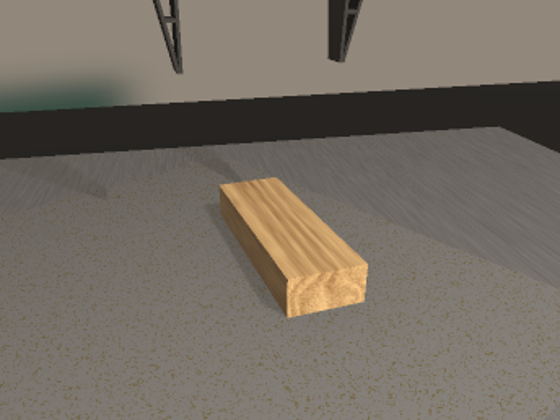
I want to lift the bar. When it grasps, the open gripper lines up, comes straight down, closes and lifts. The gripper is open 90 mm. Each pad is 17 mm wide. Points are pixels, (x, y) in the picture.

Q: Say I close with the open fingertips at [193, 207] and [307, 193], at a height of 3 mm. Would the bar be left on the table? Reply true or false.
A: true
